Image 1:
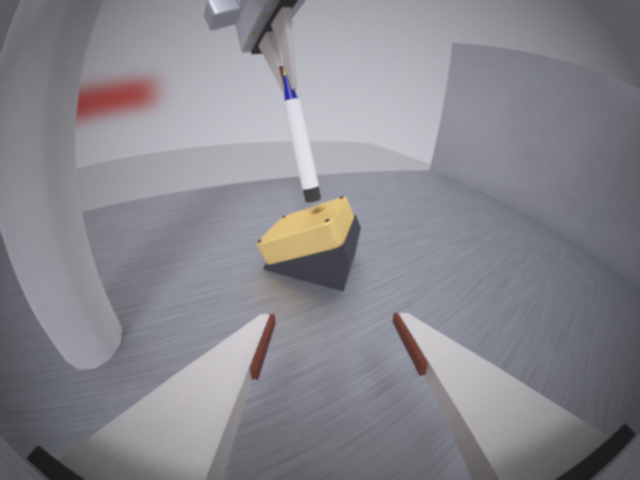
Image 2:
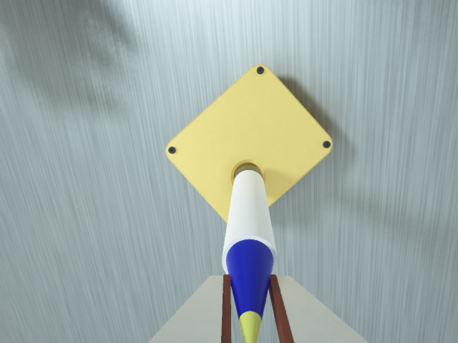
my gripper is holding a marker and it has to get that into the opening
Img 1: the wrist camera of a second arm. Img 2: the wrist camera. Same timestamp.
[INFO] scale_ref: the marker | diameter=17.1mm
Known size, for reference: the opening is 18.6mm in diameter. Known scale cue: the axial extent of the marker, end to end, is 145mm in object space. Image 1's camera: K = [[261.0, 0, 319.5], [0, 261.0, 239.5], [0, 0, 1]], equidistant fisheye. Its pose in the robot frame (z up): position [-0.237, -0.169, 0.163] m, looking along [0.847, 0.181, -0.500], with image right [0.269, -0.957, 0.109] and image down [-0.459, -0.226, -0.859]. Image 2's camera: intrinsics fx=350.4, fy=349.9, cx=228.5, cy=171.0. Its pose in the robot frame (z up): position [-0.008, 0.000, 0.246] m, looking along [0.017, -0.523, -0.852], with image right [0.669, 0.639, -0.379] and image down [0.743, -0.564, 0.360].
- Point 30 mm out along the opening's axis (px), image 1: (305, 184)
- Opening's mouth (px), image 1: (317, 210)
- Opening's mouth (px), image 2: (248, 177)
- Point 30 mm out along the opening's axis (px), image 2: (251, 179)
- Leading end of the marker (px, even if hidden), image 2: (248, 178)
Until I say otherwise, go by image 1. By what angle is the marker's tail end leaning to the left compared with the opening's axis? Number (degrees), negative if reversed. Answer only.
-12
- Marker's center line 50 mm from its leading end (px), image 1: (303, 153)
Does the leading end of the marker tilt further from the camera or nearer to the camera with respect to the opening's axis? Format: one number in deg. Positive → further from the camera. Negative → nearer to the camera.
-2
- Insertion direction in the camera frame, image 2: [0.00, -0.02, 1.00]
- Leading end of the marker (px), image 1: (313, 200)
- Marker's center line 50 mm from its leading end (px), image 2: (249, 204)
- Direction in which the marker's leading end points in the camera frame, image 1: [0.20, 0.93, 0.31]
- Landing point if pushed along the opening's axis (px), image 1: (317, 210)
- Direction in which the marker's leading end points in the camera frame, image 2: [0.05, -0.22, 0.97]
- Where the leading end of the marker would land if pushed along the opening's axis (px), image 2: (247, 177)
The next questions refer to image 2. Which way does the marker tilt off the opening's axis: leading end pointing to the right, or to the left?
Right
